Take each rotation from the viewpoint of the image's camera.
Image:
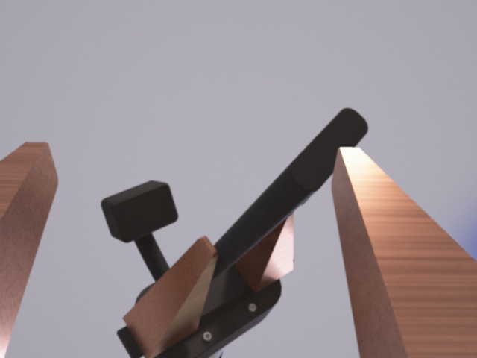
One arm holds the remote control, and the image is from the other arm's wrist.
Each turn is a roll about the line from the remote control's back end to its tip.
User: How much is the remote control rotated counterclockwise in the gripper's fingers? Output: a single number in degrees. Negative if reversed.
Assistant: +17
